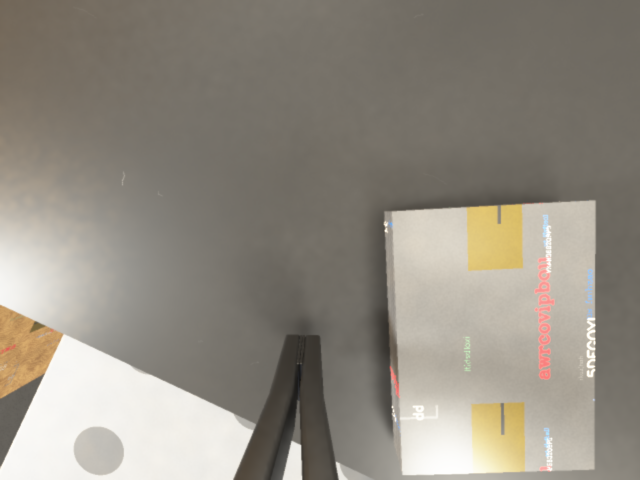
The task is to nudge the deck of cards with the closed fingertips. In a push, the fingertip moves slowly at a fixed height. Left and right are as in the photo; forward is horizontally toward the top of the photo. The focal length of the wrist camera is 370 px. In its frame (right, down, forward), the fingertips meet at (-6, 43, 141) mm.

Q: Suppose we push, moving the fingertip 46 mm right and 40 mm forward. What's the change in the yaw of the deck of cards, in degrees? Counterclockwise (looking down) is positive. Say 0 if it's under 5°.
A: -21

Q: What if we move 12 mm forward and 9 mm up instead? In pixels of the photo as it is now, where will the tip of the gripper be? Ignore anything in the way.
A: (301, 329)

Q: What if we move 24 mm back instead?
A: (303, 413)

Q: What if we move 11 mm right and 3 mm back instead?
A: (332, 360)
